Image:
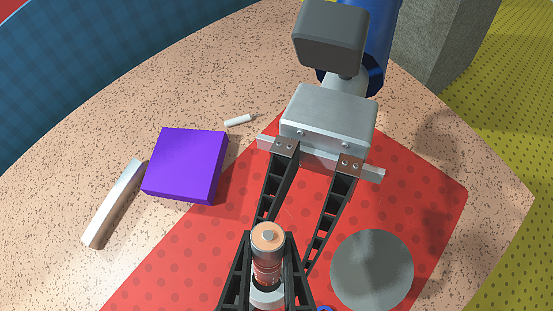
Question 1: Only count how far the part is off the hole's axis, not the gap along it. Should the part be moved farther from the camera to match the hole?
No

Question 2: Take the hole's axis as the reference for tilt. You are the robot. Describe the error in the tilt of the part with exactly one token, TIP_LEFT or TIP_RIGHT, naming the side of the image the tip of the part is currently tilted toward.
TIP_LEFT

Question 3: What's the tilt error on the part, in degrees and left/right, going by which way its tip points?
2° left
